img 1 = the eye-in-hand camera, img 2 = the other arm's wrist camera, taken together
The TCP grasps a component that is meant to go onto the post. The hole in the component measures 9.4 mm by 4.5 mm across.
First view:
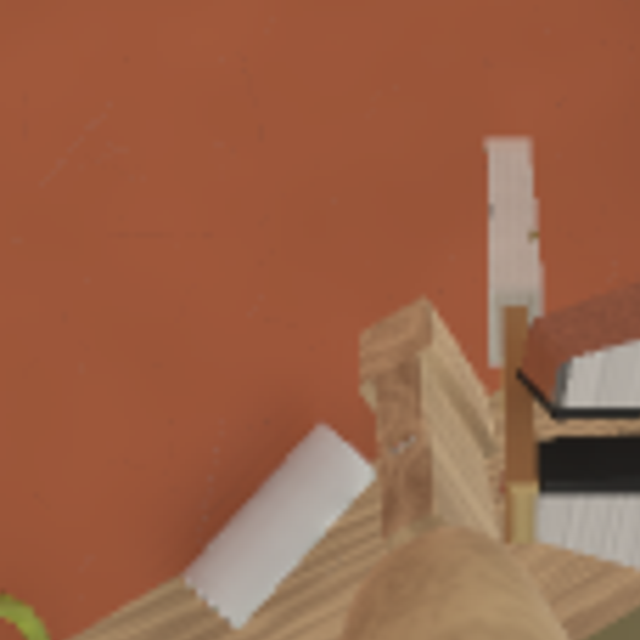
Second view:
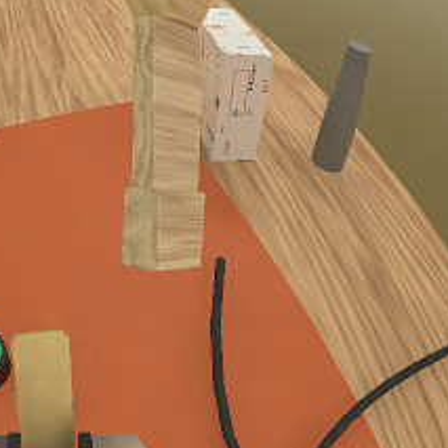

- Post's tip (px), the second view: (38, 331)

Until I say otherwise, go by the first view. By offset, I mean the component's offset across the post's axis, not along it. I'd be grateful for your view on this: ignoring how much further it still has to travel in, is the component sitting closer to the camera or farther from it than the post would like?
closer

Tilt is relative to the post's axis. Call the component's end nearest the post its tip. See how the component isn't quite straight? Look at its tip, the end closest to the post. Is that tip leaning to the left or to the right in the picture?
Left
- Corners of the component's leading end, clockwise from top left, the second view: (120, 265), (167, 261), (201, 268), (155, 272)
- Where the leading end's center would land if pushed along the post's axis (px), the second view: (163, 309)

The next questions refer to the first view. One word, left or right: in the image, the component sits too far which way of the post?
left
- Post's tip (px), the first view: (521, 518)

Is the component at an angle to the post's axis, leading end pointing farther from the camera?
Yes

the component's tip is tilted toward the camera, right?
no
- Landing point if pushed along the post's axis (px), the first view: (425, 331)

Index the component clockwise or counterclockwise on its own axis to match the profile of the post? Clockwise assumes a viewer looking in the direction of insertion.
Clockwise

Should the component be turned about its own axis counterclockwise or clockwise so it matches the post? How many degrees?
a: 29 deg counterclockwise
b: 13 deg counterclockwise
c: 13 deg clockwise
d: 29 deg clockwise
d
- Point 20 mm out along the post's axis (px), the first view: (524, 619)
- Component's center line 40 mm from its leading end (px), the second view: (168, 52)
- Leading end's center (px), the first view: (422, 364)
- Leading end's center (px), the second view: (161, 266)
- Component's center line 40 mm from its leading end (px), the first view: (448, 554)
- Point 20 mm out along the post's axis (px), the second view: (29, 202)
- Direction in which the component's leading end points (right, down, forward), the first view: [-0.07, -0.53, 0.84]

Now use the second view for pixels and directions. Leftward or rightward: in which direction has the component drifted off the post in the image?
Rightward

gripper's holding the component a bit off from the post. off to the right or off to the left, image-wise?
to the right

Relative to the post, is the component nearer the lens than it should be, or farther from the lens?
Farther
